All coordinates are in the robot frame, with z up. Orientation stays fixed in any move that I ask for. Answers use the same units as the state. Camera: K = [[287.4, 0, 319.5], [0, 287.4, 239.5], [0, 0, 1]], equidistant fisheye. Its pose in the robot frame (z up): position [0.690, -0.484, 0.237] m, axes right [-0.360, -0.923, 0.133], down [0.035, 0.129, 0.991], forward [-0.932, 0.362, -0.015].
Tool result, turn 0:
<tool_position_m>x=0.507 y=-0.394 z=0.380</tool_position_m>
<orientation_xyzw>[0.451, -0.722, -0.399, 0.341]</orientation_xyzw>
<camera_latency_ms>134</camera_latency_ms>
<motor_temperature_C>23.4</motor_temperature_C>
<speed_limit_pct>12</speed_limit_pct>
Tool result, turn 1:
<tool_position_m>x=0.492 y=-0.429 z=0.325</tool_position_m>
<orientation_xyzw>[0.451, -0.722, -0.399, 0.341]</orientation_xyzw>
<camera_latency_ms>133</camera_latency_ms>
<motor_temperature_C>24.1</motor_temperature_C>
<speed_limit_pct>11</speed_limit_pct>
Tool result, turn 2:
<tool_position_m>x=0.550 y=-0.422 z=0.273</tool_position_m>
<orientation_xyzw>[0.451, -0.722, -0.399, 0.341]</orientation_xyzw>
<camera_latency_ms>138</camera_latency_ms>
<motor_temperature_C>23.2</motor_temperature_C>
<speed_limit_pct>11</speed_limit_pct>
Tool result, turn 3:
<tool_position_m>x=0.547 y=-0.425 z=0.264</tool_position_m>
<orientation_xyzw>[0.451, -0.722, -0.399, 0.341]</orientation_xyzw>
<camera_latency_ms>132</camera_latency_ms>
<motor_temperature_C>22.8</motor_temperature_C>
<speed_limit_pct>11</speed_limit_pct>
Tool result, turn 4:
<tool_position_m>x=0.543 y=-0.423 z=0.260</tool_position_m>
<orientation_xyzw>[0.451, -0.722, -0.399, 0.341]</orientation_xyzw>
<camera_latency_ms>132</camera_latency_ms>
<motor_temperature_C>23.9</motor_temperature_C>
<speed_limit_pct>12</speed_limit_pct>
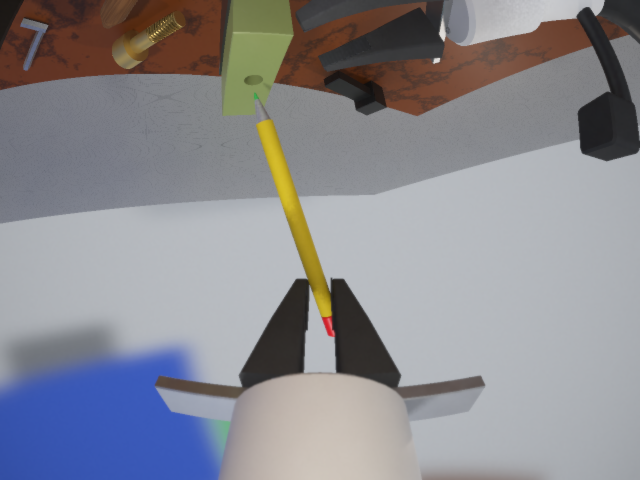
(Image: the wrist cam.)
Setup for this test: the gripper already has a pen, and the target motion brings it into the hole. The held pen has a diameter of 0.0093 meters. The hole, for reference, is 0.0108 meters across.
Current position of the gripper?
x=0.543 y=-0.423 z=0.260

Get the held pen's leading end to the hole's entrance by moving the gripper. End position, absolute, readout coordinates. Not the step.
x=0.538 y=-0.420 z=0.248

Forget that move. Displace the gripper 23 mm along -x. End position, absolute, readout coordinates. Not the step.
x=0.520 y=-0.423 z=0.260
